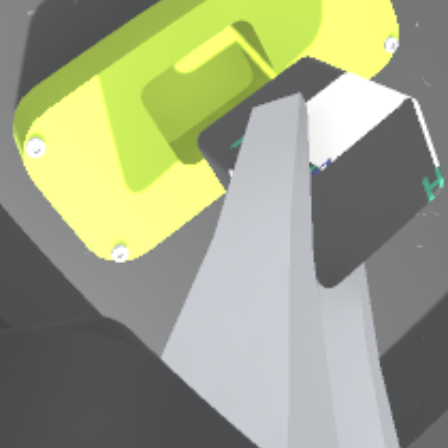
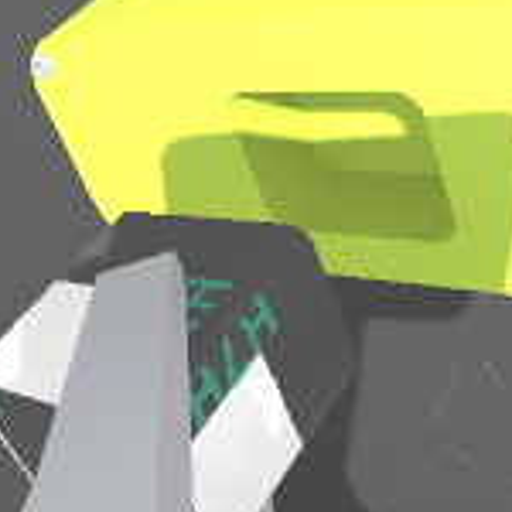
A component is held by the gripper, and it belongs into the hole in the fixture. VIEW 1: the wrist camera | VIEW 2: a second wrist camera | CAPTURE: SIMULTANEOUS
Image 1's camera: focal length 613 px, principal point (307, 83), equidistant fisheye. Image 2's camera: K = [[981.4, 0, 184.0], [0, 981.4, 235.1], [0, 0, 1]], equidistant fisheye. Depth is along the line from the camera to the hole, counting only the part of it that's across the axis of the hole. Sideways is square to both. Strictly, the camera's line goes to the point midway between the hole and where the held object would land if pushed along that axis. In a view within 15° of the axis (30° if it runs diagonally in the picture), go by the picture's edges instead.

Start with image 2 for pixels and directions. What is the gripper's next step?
Shift the component 0.9 mm to the right. Then push it straight in.

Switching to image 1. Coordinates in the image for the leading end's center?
(276, 136)

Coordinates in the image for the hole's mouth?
(215, 94)

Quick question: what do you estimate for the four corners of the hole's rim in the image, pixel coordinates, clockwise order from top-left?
(134, 91), (246, 14), (287, 96), (186, 171)

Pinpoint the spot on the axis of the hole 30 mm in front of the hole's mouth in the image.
(274, 132)

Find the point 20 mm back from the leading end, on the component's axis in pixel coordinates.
(329, 170)

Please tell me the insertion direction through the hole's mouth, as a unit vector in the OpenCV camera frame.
[-0.55, -0.26, 0.80]

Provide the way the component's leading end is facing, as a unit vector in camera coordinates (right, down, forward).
[-0.55, -0.26, 0.79]

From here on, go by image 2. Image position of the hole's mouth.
(339, 166)

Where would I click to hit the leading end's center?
(235, 288)

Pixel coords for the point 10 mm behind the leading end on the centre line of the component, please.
(194, 339)

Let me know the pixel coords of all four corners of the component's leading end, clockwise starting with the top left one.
(114, 208), (307, 224), (362, 371), (179, 338)

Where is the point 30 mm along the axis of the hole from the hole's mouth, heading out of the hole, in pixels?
(236, 298)

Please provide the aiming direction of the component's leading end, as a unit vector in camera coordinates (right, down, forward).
[0.55, -0.62, 0.56]

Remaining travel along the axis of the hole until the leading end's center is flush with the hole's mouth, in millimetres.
29.6 mm

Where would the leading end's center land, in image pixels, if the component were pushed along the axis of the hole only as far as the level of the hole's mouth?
(336, 159)

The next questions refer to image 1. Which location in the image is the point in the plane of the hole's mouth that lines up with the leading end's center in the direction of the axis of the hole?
(217, 98)
